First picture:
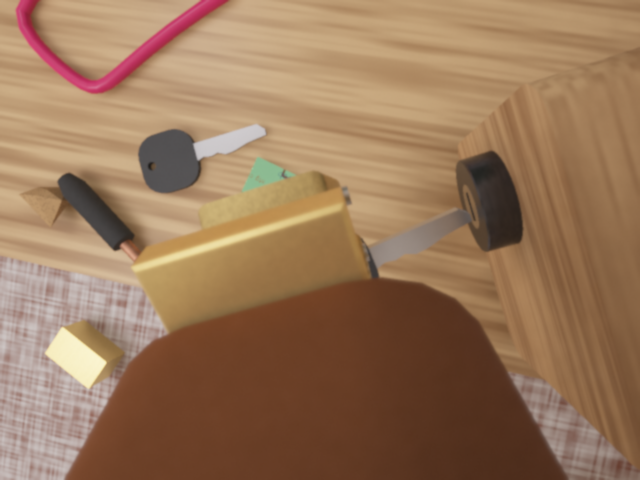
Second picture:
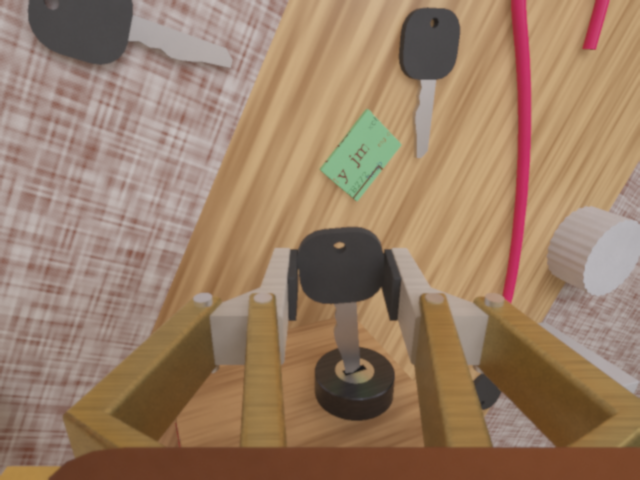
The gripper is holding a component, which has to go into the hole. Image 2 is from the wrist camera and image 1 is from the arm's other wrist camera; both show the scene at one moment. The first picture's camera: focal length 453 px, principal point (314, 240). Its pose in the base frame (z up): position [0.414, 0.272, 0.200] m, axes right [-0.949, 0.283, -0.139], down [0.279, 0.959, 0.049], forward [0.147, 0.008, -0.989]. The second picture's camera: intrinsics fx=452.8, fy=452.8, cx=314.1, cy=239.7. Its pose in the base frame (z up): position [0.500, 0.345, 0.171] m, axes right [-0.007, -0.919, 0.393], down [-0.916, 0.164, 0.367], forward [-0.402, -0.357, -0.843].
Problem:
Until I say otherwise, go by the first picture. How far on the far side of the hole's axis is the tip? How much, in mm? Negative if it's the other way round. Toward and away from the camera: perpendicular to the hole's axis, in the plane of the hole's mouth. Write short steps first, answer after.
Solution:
The first picture: tip at (469, 216), hole at (470, 206)
The second picture: tip at (348, 370), hole at (354, 370)
Let g be the gap along the axis, d the offset away from the first picture's camera, and s the offset downward in the first picture
s ≈ 2.8 mm
In the first picture it looks 1.2 mm out along the axis: 0.98 g + 0.19 d = 1.2
In the second picture it looks -2.1 mm across the axis (right is positive): -0.52 d - 0.85 s = -2.1
Solving: g = 1.3 mm, d = -0.5 mm
=> -0.5
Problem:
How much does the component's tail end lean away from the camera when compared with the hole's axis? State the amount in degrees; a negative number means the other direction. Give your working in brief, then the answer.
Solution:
If it were straight, the component would be seen about 80° from end-on
It's seen about 75° from end-on
Its tail end leans 80 - 75 = 5° nearer to the camera, so its tip points further from the camera
=> -5
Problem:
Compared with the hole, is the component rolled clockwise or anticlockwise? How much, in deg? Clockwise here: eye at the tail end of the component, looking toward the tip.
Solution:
clockwise, 23°
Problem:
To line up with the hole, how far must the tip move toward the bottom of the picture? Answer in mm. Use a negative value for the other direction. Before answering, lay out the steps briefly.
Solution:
Tip at (469, 216), hole at (470, 206)
Gap along the axis ≈ 1.4 mm
Pushed straight in, it lands at (473, 214)
Its miss has a component of 8.8 px toward the bottom of the picture
Scale that way ≈ 3.14 px/mm
Offset = 8.8 / 3.14 = 2.8 mm
=> -2.8
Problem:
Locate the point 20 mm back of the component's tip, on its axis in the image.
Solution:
(411, 241)
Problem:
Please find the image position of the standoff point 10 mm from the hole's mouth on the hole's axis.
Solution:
(439, 215)
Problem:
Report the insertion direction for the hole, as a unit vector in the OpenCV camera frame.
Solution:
[0.95, -0.28, -0.15]
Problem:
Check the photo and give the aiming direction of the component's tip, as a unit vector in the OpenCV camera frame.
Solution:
[0.91, -0.40, -0.07]
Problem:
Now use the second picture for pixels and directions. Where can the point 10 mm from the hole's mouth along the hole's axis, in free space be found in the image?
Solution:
(355, 348)
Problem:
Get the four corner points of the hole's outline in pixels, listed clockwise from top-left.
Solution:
(341, 370), (363, 364), (367, 369), (345, 376)
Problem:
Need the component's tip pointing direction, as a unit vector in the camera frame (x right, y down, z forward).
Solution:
[0.09, 0.85, 0.51]
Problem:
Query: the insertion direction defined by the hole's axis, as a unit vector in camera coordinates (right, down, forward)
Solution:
[0.01, 0.92, 0.40]
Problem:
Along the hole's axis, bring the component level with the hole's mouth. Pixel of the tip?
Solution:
(348, 373)
